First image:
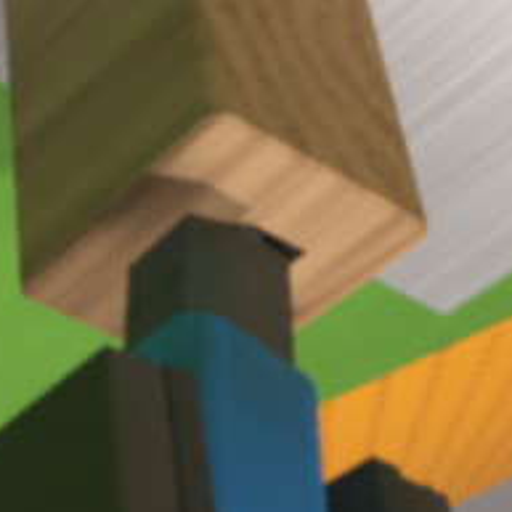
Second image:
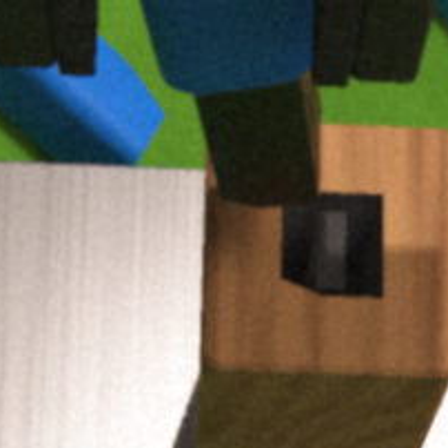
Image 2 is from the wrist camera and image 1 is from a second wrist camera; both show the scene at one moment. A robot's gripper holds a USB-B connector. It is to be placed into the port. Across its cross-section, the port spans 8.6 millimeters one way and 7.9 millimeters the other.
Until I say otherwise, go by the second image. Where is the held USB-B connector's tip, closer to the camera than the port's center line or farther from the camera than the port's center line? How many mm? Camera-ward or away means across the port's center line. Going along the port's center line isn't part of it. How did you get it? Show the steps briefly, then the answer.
The second image: tip at (271, 162), port at (332, 243)
The first image: tip at (201, 267), port at (219, 266)
Let g be the gap along the axis, d the offset away from the second image's camera, and s the offset to the right in the second image
s ≈ -5.5 mm
In the second image it looks 4.4 mm out along the axis: 0.56 g + 0.83 d + 0.04 s = 4.4
In the first image it looks -0.1 mm out along the axis: 0.76 g - 0.36 d + 0.54 s = -0.1
Solving: g = 4.9 mm, d = 2.3 mm
=> farther, 2.3 mm
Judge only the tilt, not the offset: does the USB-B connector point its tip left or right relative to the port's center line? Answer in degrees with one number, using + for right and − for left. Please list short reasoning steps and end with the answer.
Tip at (271, 162)
10 mm back along its center line: (248, 48)
If it were straight, that would be at (282, 57)
The difference has a component of 35.4 px left
At about 15.26 px/mm, that's 35.4 / 15.26 = 2.3 mm
Its rear end leans asin(2.3 / 10) = 13° that way, so its tip points right
=> 13
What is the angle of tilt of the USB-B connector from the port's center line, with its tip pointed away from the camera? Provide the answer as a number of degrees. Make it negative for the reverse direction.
-3
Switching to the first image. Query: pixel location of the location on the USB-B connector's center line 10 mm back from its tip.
(200, 370)
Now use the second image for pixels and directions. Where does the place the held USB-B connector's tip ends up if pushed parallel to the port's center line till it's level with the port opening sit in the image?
(266, 205)
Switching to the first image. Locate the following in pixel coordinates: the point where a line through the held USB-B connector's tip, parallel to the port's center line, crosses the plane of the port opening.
(193, 212)
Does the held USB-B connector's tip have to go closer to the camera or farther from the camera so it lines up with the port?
farther
